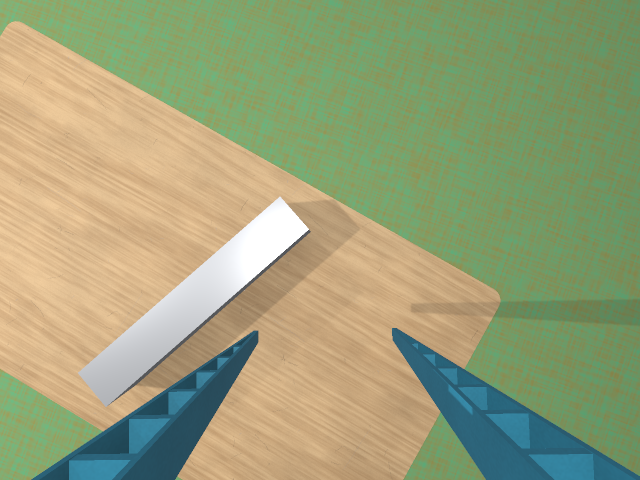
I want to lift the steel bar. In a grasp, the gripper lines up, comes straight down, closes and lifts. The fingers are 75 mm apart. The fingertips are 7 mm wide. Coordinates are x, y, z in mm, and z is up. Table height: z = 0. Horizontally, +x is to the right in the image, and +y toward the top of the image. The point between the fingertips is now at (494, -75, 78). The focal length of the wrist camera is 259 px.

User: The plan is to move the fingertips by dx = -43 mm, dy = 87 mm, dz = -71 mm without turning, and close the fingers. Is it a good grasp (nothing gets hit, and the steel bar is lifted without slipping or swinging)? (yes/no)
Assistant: no

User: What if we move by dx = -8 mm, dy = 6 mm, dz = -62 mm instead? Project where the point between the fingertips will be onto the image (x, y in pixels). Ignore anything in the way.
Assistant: (314, 301)

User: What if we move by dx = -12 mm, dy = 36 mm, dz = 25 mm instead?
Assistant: (300, 275)
